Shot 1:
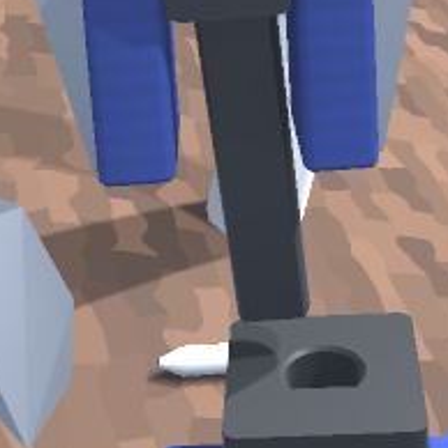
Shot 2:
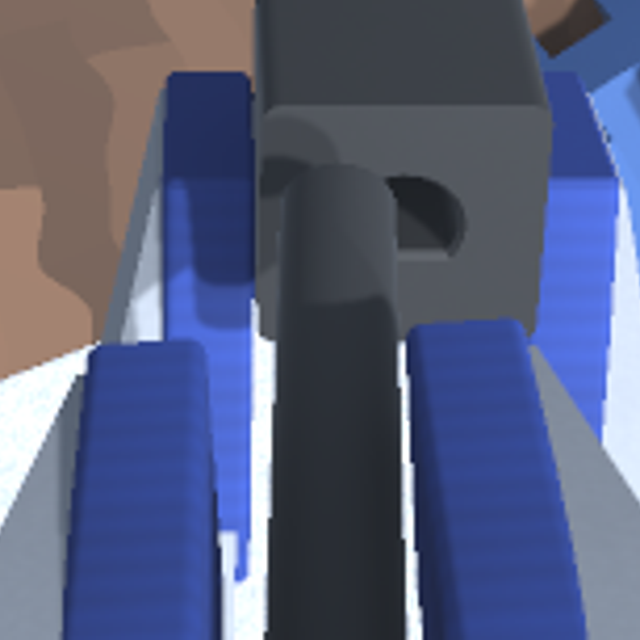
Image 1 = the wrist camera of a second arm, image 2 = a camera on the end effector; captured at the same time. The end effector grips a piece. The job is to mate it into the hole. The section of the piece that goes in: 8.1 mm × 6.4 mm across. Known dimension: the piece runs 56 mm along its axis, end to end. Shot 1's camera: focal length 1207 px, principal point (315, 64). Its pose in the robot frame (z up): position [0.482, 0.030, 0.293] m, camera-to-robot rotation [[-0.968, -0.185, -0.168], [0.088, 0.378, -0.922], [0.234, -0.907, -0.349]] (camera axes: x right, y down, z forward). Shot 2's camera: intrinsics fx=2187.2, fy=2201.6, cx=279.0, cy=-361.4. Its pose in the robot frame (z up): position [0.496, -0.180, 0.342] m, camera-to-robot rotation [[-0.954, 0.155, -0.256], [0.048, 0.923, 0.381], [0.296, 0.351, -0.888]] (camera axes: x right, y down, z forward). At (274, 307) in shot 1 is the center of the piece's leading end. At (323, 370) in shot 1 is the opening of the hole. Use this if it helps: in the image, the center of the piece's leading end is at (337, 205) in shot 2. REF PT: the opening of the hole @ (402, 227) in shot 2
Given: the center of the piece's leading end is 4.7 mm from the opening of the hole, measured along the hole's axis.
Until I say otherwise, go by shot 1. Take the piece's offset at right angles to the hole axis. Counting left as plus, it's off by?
5 mm

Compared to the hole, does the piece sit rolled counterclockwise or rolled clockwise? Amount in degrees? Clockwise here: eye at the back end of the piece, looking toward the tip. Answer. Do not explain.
1 deg clockwise

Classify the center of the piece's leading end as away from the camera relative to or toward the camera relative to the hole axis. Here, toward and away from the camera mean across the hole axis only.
Away

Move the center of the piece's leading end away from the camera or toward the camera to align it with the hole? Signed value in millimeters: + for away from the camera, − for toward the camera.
-6

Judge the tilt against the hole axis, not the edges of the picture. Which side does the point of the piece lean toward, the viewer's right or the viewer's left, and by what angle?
The viewer's right, 3°

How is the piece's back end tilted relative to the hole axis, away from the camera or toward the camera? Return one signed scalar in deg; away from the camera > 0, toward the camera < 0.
-7

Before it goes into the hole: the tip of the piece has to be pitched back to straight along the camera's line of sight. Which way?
Toward the lens
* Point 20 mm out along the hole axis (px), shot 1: (317, 209)
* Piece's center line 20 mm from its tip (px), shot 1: (254, 158)
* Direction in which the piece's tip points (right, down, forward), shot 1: [0.08, 0.87, 0.49]
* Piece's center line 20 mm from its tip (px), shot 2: (336, 434)
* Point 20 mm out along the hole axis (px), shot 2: (427, 422)
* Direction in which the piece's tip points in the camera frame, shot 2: [0.03, -0.48, 0.87]
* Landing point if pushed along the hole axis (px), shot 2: (334, 164)
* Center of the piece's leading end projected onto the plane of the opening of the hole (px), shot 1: (276, 342)

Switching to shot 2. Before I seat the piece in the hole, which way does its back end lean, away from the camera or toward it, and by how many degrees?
Away from the camera, by 6 degrees.

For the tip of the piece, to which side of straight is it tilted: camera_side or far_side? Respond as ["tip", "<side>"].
["tip", "camera_side"]
